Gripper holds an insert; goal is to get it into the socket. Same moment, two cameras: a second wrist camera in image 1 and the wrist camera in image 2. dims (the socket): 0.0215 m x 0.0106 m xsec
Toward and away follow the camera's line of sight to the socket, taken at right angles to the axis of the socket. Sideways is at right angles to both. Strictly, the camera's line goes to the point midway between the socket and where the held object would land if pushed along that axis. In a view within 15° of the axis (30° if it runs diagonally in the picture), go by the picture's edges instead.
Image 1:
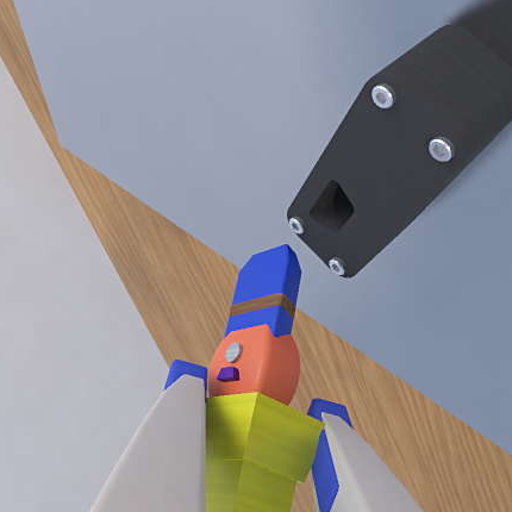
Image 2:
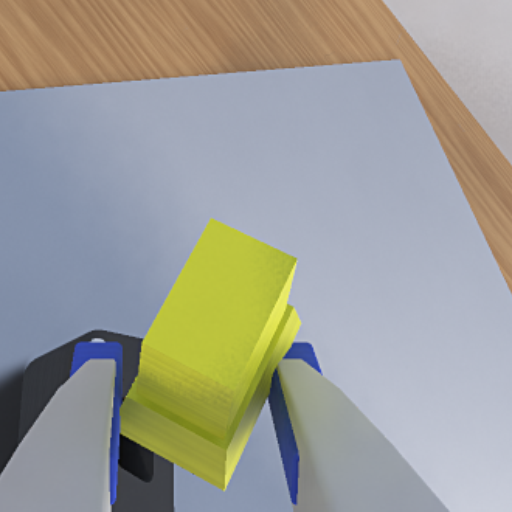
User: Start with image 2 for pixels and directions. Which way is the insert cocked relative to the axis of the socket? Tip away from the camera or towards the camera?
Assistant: Away
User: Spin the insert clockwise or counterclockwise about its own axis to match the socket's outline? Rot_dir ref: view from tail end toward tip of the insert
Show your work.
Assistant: Across its tip, its midline runs from (185, 423) to (210, 436)
Matched to the socket, that would run from (184, 430) to (211, 430)
So it's rolled about 28° clockwise
=> Counterclockwise
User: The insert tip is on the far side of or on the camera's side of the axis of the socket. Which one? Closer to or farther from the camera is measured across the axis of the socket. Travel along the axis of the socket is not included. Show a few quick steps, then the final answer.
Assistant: Image 2: tip at (198, 430), socket at (135, 433)
Image 1: tip at (276, 254), socket at (332, 209)
Let g be the gap along the axis, d the offset away from image 2's camera, and s the offset downward in image 2
s ≈ 3.4 mm
In image 2 it looks 13.2 mm out along the axis: 0.57 g + 0.82 d - 0.01 s = 13.2
In image 1 it looks 18.6 mm out along the axis: 0.82 g + 0.27 d - 0.5 s = 18.6
Solving: g = 25.2 mm, d = -1.4 mm
=> Camera's side
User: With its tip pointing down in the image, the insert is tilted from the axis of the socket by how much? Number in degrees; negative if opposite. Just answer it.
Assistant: 12
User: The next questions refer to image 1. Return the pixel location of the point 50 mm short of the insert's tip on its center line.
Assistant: (238, 448)
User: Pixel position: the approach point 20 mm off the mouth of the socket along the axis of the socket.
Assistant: (285, 248)
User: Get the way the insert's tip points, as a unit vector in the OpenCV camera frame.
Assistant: [0.21, -0.85, 0.49]
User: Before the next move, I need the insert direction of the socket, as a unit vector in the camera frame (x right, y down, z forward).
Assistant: [0.71, -0.53, 0.46]
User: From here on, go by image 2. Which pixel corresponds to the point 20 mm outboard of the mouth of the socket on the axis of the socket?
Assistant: (184, 417)
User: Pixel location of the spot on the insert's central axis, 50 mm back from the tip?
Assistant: (210, 359)
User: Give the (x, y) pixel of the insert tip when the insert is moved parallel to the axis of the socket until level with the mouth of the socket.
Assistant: (134, 449)
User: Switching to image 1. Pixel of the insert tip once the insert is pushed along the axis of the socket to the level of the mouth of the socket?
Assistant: (337, 203)
